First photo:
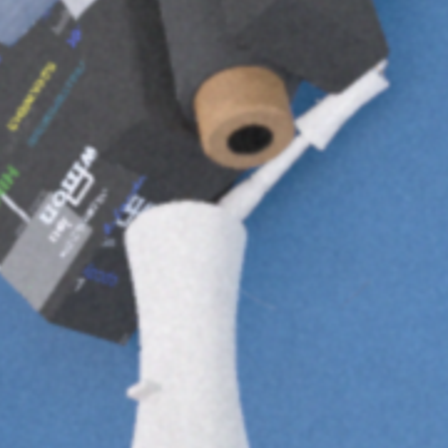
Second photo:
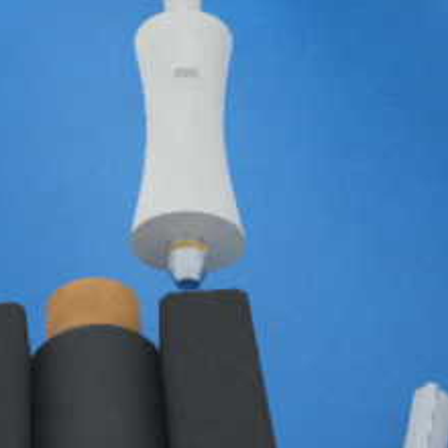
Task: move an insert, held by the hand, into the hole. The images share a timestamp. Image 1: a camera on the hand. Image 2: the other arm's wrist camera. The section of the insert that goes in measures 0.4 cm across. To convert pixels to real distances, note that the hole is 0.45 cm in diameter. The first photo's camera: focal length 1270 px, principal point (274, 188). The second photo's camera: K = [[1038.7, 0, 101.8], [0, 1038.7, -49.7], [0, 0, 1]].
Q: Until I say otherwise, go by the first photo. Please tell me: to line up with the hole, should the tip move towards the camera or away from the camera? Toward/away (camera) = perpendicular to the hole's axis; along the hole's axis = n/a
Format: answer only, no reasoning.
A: Towards
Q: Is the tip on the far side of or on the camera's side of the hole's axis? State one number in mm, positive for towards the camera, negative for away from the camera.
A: -5.9
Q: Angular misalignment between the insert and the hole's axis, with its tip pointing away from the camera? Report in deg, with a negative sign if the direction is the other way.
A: 0
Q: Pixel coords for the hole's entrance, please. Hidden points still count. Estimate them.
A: (250, 140)
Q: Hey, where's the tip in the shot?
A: (185, 201)
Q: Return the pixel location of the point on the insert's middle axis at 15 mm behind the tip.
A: (187, 330)
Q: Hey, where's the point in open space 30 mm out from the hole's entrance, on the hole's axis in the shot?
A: (313, 410)
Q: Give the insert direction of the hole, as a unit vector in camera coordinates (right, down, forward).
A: [-0.19, -0.77, 0.61]
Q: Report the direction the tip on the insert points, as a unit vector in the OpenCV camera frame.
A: [-0.06, -0.79, 0.61]
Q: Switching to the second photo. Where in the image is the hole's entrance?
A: (92, 303)
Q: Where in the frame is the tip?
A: (188, 284)
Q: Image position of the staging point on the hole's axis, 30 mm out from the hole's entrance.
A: (80, 84)
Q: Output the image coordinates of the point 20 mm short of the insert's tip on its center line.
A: (184, 122)
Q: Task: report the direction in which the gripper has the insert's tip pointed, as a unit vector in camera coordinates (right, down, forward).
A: [-0.04, 0.68, -0.73]
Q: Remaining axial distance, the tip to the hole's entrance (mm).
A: 1.2 mm
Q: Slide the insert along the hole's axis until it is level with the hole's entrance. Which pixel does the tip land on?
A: (189, 295)
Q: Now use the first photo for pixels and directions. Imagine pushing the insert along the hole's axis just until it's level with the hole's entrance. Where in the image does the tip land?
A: (183, 192)
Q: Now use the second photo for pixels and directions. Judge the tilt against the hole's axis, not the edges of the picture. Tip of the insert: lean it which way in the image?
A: Right
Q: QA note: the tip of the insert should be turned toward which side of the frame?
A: Right
